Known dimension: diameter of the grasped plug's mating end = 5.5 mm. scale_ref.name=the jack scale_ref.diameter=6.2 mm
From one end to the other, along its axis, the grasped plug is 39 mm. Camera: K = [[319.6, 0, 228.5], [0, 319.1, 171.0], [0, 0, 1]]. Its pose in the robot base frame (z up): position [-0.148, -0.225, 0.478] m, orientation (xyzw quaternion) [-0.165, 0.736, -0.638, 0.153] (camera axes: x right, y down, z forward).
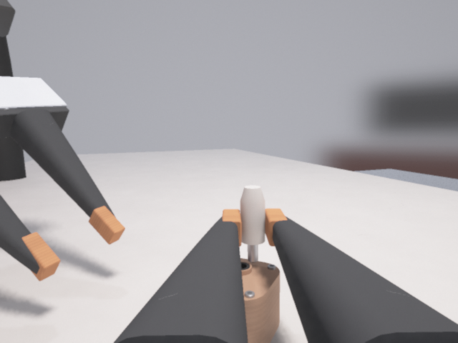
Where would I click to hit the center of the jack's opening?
[240, 266]

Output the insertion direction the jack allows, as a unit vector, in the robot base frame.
[0.00, 0.00, -1.00]

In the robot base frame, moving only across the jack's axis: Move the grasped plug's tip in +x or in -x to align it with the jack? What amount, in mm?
+x, 3.4 mm

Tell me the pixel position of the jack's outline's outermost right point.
[247, 266]

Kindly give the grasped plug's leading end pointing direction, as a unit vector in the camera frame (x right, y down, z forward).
[0.02, 0.99, 0.14]

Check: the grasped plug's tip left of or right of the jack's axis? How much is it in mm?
right, 6.1 mm

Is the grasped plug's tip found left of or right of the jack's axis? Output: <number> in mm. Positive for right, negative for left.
6.1

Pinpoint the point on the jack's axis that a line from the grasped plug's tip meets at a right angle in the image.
[240, 265]

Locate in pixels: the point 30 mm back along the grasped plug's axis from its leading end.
[252, 203]

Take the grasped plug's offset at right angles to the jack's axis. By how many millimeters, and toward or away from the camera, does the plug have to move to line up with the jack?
5.6 mm toward the camera.

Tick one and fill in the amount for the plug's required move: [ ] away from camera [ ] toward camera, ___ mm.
Toward camera, 5.6 mm

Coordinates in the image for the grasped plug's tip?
[252, 261]

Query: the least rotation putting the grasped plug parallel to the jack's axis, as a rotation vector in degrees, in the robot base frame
[0, 0, 0]

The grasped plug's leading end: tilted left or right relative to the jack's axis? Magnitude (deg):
0.0 degrees

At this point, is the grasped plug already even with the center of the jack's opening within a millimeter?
yes

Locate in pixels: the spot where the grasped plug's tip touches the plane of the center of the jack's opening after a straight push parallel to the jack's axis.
[252, 261]

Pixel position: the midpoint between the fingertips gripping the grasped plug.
[251, 220]

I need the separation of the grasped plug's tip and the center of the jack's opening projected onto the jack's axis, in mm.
0.2 mm

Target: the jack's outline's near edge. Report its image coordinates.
[240, 268]
